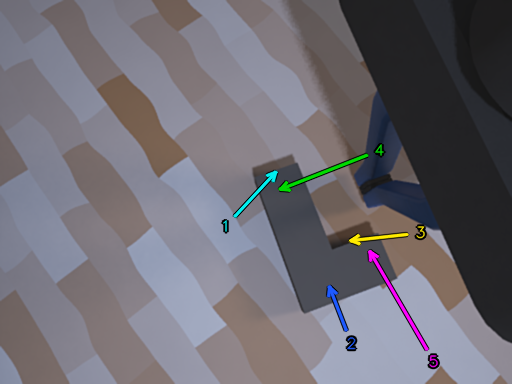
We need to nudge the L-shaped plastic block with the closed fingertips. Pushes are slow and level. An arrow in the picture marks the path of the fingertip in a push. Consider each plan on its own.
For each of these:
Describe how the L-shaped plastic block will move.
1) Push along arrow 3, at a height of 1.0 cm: It slides along with almost no turn.
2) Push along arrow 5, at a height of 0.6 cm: It slides, and turns counterclockwise by about 20° (seen from above).
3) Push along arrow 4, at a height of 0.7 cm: It slides, and turns counterclockwise by about 20° (seen from above).
